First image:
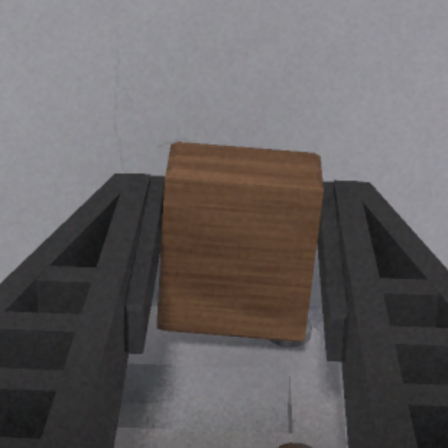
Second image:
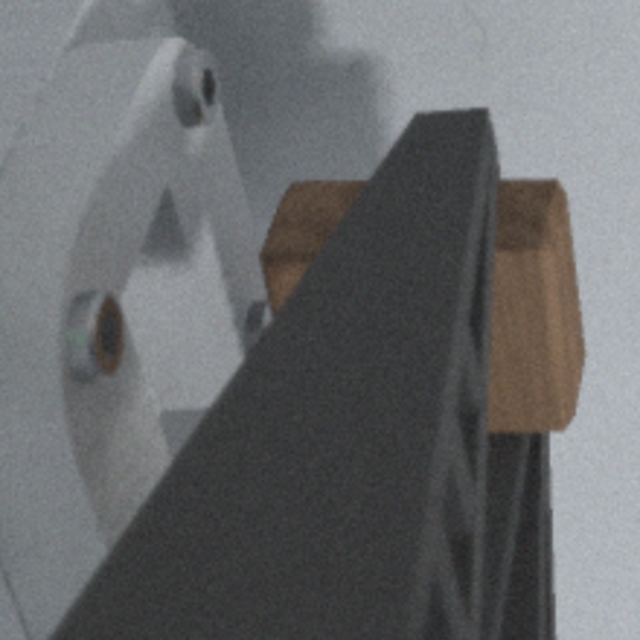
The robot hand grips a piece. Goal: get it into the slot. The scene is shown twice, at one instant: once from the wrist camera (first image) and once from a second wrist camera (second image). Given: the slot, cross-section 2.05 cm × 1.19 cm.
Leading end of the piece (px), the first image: (231, 320)
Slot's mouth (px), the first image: (197, 396)
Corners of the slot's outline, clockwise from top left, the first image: (110, 363), (289, 368), (292, 433), (98, 426)
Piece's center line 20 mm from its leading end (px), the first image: (245, 164)
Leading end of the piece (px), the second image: (286, 307)
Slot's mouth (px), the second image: (181, 356)
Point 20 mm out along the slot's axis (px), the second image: (473, 335)
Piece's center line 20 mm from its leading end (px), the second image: (564, 305)
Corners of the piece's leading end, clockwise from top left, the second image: (281, 197), (312, 356), (292, 417), (258, 255)
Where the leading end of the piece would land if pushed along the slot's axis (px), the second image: (220, 312)
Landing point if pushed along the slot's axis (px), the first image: (230, 356)
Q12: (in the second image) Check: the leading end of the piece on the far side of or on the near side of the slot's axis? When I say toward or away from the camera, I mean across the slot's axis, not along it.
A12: Far side
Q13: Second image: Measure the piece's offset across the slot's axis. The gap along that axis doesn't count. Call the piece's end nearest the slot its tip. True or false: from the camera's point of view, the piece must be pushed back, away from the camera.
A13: False
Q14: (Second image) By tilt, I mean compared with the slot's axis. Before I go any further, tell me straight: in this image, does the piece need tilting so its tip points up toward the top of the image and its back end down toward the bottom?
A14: No
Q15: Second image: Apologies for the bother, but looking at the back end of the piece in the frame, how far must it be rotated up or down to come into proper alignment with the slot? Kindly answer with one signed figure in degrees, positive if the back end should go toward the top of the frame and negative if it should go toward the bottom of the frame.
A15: +3.6°
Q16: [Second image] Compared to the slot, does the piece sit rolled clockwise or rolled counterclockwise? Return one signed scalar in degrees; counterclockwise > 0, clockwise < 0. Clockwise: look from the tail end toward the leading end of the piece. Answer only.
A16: -0.6
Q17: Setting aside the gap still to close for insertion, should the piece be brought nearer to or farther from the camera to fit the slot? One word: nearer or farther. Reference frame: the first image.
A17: nearer
